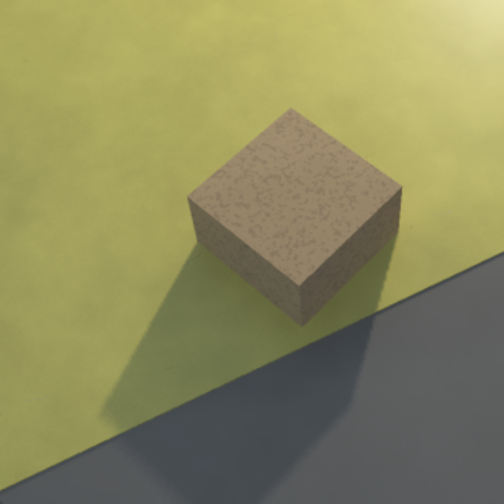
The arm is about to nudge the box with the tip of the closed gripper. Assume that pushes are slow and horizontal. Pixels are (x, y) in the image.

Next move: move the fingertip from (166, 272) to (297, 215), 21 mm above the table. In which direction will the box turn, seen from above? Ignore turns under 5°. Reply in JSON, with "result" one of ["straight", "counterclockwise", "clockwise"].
{"result": "straight"}
